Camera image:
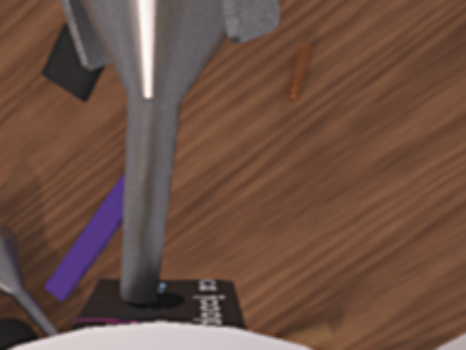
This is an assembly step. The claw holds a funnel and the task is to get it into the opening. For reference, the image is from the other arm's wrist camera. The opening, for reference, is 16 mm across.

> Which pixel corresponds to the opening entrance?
(155,300)
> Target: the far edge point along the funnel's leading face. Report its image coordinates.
(139,291)
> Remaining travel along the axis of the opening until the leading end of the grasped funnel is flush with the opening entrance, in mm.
0.7 mm
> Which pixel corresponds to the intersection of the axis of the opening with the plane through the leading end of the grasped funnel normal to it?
(155,297)
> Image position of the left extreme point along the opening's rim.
(126,300)
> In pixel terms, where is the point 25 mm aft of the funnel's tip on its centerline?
(146,203)
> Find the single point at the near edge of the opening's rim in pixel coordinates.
(156,310)
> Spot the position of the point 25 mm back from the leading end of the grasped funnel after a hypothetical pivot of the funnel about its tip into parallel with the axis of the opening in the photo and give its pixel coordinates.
(136,202)
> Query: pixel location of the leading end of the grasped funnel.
(138,297)
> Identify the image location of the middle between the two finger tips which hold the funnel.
(164,53)
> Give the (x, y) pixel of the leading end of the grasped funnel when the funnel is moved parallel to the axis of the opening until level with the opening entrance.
(138,299)
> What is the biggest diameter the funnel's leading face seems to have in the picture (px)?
37
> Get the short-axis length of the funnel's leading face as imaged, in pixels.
12
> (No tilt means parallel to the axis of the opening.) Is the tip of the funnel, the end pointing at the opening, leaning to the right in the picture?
No
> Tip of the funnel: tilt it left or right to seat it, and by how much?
Right by 6°
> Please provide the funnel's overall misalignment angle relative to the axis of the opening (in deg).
6
